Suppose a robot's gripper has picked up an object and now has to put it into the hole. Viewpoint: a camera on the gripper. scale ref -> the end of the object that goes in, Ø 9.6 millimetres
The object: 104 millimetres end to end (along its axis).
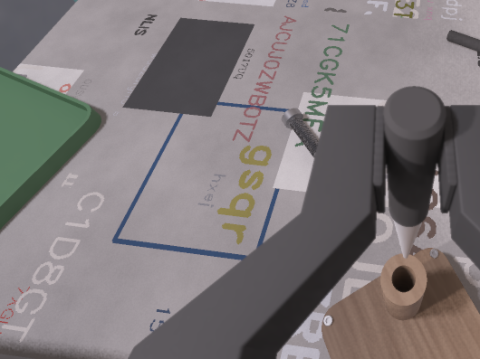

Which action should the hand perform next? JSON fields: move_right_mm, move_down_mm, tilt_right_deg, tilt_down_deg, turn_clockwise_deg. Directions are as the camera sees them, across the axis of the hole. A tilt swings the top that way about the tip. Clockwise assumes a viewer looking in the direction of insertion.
{"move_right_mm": -0.3, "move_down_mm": 0.3, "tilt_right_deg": 0, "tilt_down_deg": 0, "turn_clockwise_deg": 0}
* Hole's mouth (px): x=403, y=278
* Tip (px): x=405, y=255
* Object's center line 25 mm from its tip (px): x=406, y=237
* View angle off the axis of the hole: 10°
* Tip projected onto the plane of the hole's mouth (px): x=404, y=277
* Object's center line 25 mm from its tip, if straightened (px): x=406, y=237
